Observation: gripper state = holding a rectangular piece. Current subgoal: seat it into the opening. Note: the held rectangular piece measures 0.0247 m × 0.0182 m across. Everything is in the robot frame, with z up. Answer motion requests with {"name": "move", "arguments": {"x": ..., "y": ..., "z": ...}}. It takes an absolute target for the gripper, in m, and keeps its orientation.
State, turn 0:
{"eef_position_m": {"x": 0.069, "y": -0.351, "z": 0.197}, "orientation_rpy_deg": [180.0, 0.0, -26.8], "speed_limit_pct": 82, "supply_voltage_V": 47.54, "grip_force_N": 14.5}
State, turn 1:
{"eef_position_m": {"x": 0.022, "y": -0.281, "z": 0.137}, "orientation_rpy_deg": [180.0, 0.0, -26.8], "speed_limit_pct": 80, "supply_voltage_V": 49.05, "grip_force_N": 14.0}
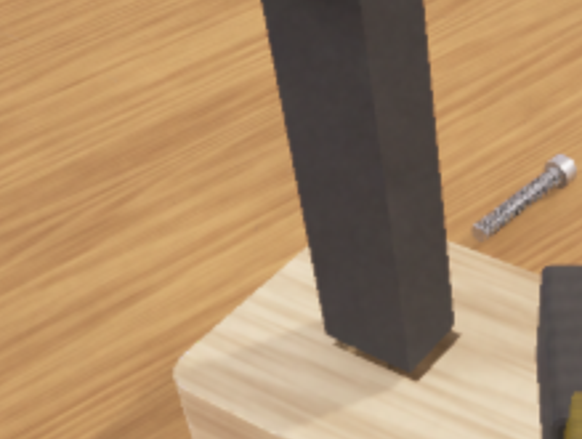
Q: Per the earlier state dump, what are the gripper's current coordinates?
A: {"x": 0.022, "y": -0.281, "z": 0.137}

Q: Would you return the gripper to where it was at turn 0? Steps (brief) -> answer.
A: Now at {"x": 0.022, "y": -0.281, "z": 0.137}
Move by {"x": 0.047, "y": -0.070, "z": 0.060}
x: 0.022 + 0.047 = 0.069
y: -0.281 - 0.070 = -0.351
z: 0.137 + 0.060 = 0.197
Answer: {"name": "move", "arguments": {"x": 0.069, "y": -0.351, "z": 0.197}}
